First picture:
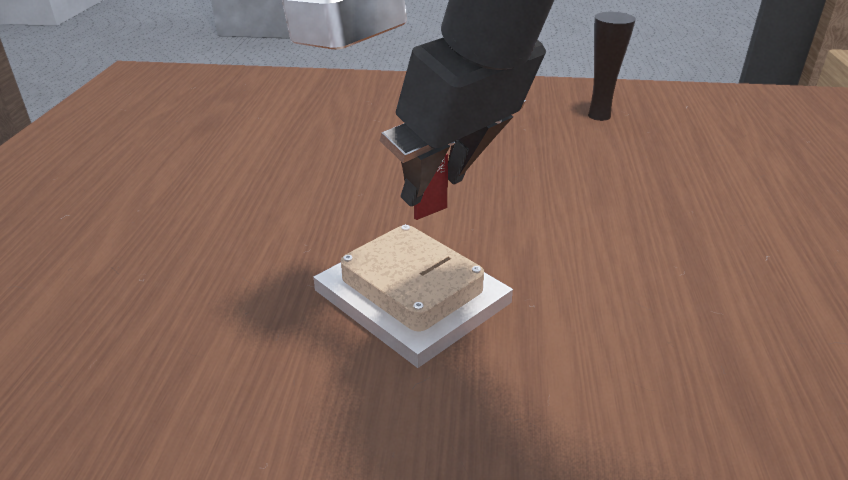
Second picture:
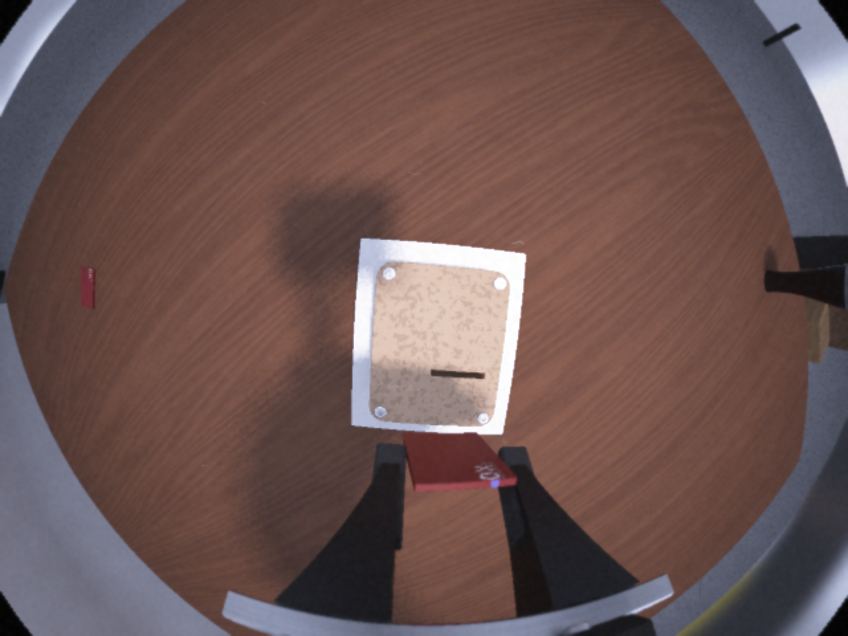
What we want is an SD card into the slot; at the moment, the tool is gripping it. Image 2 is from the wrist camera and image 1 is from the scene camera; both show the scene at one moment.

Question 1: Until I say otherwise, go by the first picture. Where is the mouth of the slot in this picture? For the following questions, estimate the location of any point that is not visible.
(435,265)

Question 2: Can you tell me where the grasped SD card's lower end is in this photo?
(431,213)

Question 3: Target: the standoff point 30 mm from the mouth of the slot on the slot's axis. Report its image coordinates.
(436,224)

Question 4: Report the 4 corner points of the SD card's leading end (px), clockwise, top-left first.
(414,219), (444,207), (447,208), (416,220)

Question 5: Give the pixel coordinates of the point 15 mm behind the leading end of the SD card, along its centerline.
(431,188)

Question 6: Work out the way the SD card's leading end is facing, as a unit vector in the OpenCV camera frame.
[0.00, 0.90, 0.43]

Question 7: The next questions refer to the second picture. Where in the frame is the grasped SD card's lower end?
(440,435)

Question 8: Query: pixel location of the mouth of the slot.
(458,374)

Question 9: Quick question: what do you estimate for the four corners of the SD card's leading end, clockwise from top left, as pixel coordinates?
(402,432), (476,431), (475,437), (402,438)

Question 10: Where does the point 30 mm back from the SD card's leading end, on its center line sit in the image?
(465,481)

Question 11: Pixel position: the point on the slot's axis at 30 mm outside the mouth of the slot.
(469,398)

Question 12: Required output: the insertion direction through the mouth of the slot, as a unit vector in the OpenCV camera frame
[-0.03, -0.12, 0.99]

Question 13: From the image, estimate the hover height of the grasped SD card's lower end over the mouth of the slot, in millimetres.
45.9 mm

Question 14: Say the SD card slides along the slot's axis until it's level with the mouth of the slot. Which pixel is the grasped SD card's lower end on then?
(432,388)

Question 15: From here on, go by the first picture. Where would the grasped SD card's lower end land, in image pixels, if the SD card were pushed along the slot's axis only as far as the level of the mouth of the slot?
(430,278)

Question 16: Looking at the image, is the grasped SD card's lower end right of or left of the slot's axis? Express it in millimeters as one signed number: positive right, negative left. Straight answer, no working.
-2.9

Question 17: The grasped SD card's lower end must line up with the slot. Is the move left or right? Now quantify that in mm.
Right, 2.9 mm

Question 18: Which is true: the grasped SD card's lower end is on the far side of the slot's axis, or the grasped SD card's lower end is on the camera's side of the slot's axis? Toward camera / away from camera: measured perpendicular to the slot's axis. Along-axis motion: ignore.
Camera's side

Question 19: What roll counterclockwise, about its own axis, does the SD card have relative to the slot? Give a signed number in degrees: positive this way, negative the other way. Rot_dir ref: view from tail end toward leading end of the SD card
1

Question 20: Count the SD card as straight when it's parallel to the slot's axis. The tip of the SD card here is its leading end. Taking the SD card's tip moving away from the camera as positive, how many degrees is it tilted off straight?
-9°

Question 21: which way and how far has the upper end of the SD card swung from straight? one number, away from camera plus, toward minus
+9°
